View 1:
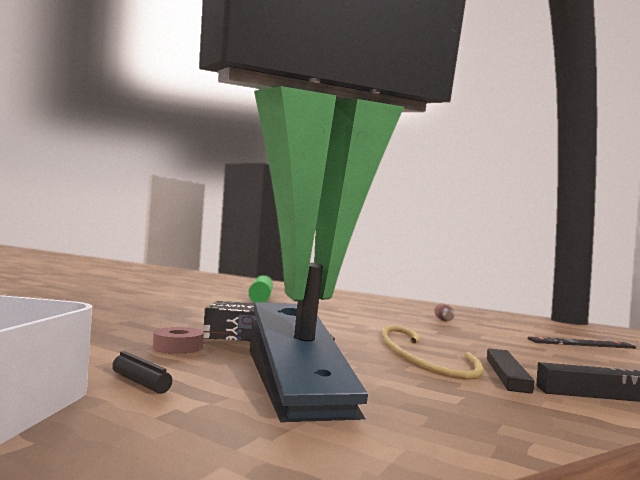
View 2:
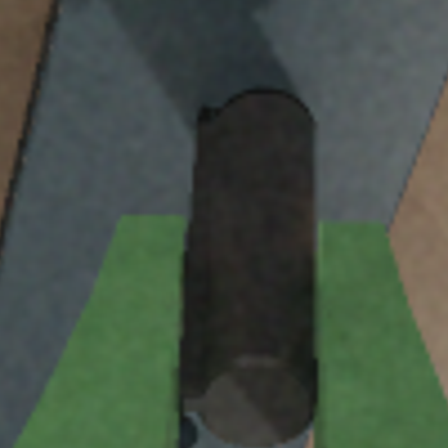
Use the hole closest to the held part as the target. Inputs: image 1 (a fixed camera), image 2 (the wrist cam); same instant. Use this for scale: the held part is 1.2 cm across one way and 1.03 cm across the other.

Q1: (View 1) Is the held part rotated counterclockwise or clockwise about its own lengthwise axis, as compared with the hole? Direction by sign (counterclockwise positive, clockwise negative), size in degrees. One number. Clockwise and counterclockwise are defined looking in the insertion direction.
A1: 14

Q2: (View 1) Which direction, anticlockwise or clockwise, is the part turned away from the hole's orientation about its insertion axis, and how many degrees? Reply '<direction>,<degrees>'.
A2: anticlockwise,14
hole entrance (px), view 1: (305, 337)
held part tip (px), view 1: (305, 337)
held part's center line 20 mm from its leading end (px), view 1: (309, 303)
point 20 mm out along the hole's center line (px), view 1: (309, 304)
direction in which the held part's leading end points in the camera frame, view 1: [-0.11, 0.98, 0.19]
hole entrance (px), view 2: (264, 131)
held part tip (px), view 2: (264, 133)
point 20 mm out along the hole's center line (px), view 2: (262, 247)
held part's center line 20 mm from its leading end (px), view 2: (261, 249)
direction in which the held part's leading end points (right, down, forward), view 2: [0.02, -0.62, 0.78]
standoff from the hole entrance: 0 mm
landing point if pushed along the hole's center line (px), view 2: (264, 132)
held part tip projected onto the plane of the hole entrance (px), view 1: (305, 337)
